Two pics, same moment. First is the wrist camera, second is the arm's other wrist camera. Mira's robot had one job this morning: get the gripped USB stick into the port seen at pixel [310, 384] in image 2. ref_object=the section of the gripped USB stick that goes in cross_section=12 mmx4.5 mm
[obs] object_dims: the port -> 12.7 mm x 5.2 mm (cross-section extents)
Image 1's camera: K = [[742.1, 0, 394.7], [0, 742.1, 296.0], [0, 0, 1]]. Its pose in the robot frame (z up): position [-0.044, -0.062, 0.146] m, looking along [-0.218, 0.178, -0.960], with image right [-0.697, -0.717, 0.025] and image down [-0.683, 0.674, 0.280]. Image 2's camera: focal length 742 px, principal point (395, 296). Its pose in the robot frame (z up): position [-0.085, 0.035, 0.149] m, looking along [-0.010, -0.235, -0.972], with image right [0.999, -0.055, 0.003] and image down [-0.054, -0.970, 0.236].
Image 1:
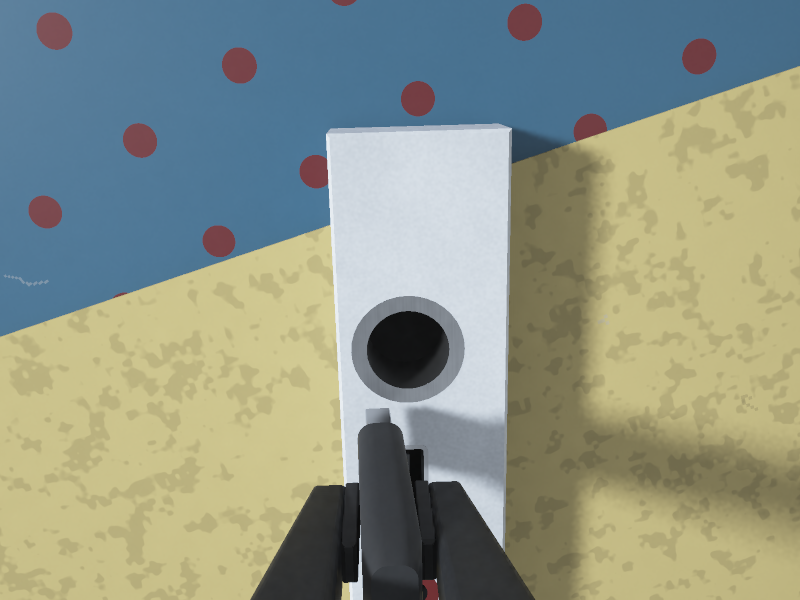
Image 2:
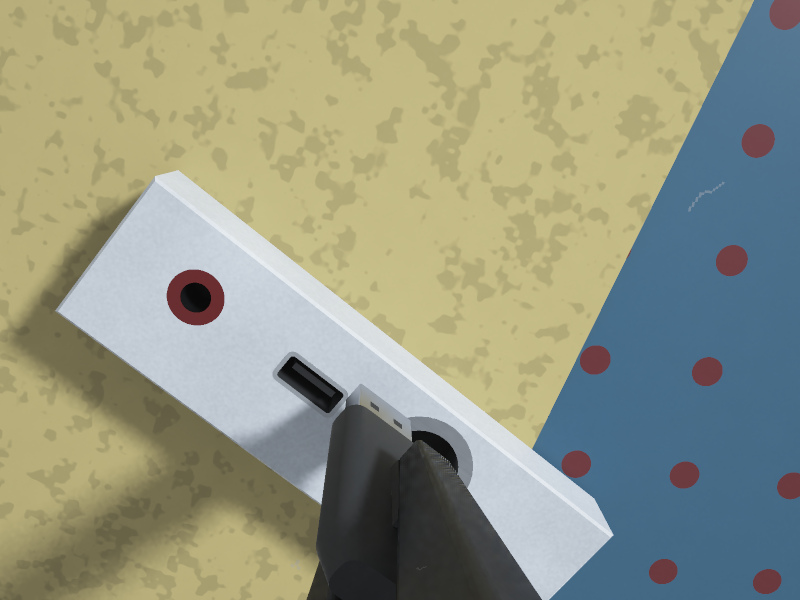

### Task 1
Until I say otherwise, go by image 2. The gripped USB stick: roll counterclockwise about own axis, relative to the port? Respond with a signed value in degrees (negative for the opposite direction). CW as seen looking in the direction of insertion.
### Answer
0
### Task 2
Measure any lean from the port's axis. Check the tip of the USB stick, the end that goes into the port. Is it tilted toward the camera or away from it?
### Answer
Toward the camera
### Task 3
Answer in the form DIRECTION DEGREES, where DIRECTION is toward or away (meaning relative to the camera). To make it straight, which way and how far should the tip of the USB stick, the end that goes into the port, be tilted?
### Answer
away 3
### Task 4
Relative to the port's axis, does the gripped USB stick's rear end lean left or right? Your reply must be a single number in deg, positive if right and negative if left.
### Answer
+2
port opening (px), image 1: (411, 478)
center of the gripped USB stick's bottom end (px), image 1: (378, 438)
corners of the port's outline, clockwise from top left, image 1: (397, 449), (423, 448), (424, 505), (398, 506)
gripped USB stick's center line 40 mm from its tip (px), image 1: (390, 561)
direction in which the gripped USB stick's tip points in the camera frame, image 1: [-0.06, -0.23, 0.97]
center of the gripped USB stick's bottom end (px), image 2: (378, 410)
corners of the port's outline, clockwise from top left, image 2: (292, 354), (344, 394), (328, 414), (275, 374)
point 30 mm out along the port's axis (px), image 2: (289, 454)
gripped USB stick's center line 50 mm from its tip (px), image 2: (377, 594)
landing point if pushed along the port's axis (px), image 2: (378, 398)
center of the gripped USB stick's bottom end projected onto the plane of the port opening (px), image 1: (378, 424)
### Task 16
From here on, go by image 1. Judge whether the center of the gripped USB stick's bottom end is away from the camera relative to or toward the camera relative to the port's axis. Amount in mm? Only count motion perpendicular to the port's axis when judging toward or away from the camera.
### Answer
toward, 12 mm
